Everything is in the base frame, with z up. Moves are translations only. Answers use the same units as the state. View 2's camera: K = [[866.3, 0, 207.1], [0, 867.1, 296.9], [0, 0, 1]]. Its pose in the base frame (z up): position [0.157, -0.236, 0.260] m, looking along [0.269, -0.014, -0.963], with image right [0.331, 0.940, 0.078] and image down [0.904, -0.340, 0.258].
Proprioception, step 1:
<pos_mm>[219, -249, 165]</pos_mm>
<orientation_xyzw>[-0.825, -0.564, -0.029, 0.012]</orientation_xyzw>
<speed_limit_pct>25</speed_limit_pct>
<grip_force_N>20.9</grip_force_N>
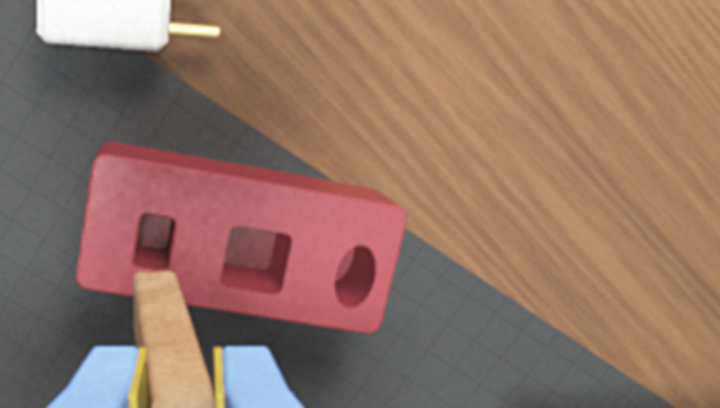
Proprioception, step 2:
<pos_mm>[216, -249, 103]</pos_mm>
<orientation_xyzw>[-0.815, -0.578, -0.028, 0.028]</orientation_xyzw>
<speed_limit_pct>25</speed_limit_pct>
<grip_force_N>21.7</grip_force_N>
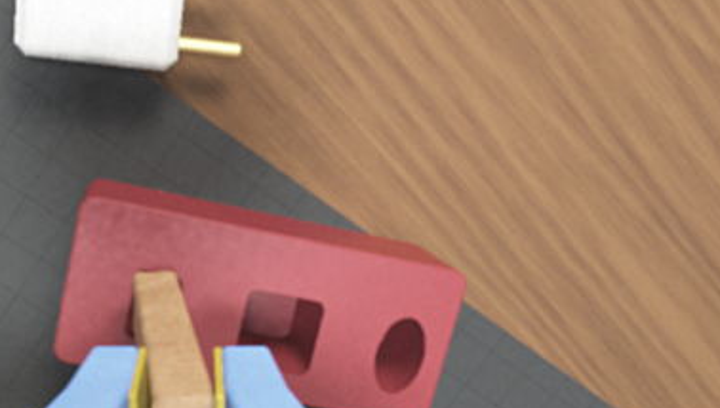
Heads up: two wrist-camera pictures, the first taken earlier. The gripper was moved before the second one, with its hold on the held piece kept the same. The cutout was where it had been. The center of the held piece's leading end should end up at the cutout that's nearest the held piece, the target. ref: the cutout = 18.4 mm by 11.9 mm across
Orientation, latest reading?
[-0.815, -0.578, -0.028, 0.028]
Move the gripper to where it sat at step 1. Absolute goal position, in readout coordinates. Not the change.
[219, -249, 165]
